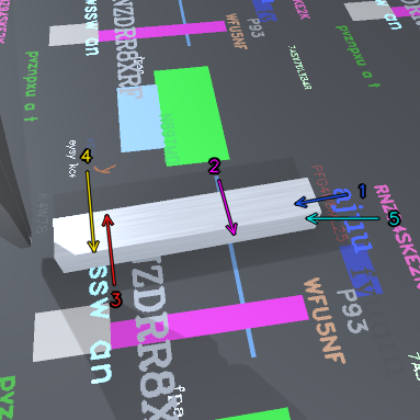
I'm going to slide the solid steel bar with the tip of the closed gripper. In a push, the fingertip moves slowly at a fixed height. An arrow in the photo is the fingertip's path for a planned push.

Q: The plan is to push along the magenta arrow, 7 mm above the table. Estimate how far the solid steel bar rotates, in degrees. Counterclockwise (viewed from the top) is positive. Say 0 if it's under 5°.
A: -21

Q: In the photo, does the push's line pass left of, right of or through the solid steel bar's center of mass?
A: Right of it

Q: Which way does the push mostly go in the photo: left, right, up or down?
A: down
